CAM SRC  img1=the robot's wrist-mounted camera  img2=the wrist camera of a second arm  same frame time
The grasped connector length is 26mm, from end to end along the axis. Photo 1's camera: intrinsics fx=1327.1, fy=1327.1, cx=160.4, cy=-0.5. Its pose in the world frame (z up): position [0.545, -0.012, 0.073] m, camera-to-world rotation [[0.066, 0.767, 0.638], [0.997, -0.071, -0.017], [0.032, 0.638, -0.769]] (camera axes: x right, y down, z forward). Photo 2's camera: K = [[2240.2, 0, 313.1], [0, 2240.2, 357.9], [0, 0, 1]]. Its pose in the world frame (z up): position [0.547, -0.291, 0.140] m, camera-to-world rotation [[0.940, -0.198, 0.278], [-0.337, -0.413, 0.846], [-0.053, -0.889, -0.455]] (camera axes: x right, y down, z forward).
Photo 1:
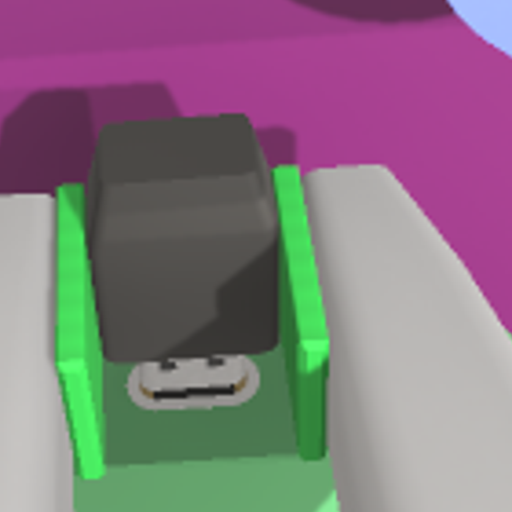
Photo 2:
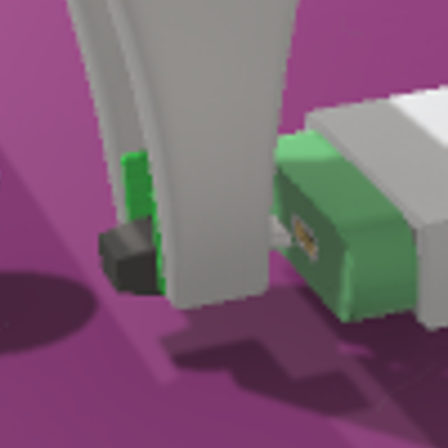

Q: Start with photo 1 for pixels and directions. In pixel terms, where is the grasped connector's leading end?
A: [192, 375]

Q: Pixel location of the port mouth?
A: [193, 381]

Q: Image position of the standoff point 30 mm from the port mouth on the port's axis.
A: [170, 117]

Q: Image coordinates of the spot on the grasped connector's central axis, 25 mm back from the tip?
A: [177, 154]

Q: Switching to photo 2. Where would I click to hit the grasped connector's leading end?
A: [283, 231]

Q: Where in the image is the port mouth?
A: [304, 237]

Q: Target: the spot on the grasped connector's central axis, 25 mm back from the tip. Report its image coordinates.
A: [112, 263]

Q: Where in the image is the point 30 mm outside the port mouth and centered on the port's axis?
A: [101, 277]

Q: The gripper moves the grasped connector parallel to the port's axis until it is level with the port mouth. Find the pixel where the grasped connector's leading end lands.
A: [304, 227]

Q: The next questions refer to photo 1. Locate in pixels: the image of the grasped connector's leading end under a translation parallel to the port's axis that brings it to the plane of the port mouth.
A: [194, 398]

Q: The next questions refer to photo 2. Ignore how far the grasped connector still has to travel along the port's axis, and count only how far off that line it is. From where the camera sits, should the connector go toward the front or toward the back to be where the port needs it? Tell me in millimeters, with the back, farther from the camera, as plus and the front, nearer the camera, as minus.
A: +0.7 mm

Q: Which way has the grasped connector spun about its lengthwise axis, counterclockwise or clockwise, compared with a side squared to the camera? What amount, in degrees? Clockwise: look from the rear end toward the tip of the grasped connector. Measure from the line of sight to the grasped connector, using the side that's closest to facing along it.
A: Hard to tell from this view: probably between 31 degrees clockwise and 5 degrees counterclockwise. I'd look again from closer, or from another side.

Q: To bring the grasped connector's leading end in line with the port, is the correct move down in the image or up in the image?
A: Down

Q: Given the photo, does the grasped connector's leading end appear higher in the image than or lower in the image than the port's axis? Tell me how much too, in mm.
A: Higher, 1.5 mm
